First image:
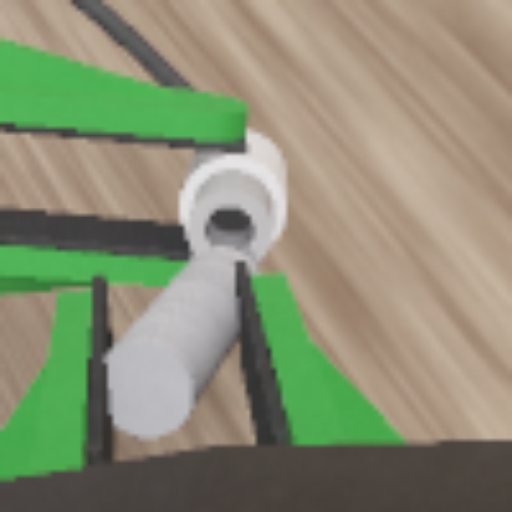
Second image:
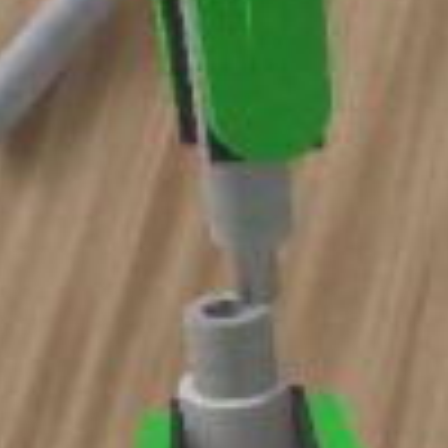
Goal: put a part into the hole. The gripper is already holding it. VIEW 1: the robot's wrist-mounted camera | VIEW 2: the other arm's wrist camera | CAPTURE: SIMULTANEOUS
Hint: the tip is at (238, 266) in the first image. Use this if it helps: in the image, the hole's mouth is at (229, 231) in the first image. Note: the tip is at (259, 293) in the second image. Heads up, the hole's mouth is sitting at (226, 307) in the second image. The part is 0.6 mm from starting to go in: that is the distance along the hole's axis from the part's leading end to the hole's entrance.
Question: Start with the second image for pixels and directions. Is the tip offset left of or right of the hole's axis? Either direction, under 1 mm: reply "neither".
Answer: right

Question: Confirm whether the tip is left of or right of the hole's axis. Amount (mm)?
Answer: right, 3.8 mm

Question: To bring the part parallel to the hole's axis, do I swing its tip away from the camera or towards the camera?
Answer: towards

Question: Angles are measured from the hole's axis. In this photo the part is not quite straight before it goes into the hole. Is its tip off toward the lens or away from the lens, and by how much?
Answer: Away from the lens, 10°

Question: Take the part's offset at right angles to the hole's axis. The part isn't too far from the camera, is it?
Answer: Yes, it is.

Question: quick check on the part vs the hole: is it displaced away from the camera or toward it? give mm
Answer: away from the camera, 1.6 mm

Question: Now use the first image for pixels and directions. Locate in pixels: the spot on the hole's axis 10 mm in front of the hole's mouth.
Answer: (225, 258)

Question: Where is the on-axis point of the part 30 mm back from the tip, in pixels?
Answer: (170, 355)

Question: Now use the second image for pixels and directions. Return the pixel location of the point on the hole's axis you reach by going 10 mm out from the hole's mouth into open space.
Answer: (216, 222)

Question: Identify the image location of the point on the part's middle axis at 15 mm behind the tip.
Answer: (246, 174)

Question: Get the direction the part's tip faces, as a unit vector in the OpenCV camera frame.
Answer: [0.13, 0.81, 0.58]

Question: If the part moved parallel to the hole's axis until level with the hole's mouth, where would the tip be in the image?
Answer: (259, 298)

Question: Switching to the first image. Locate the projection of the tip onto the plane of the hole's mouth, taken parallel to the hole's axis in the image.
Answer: (238, 264)
